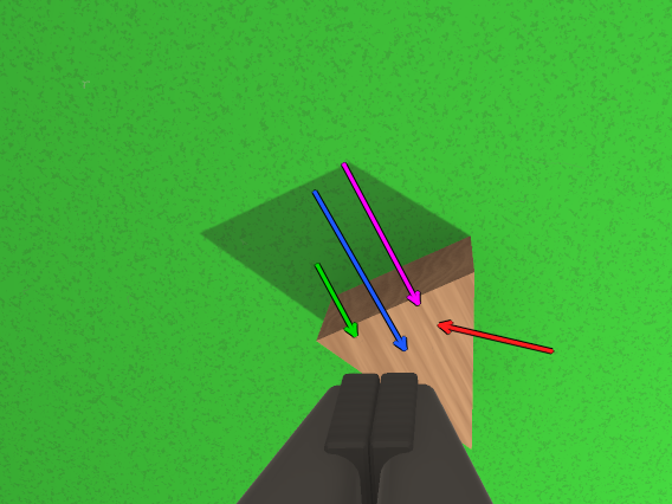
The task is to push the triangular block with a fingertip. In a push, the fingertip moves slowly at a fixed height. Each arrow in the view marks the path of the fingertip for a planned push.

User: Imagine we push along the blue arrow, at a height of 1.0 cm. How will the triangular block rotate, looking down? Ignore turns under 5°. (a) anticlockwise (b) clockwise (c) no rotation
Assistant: a
